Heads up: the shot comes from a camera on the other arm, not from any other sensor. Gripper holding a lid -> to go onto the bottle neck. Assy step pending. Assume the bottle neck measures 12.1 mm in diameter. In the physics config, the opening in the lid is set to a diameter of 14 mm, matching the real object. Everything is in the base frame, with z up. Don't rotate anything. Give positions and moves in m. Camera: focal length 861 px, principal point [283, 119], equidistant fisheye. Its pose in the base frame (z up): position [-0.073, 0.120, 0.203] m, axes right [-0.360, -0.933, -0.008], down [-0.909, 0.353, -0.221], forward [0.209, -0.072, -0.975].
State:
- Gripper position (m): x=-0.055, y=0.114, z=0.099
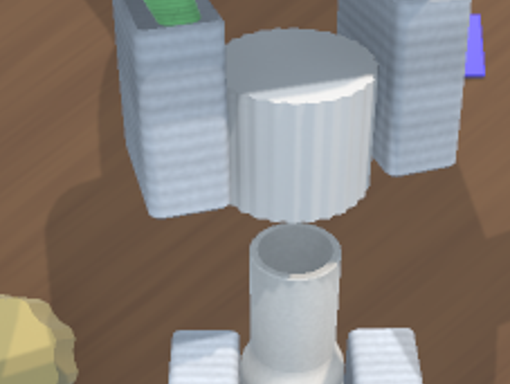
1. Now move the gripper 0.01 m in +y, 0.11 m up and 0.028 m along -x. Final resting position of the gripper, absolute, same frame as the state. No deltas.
x=-0.083, y=0.124, z=0.209

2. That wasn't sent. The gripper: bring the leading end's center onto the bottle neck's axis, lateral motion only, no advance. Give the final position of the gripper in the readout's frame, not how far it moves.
x=-0.055, y=0.113, z=0.099
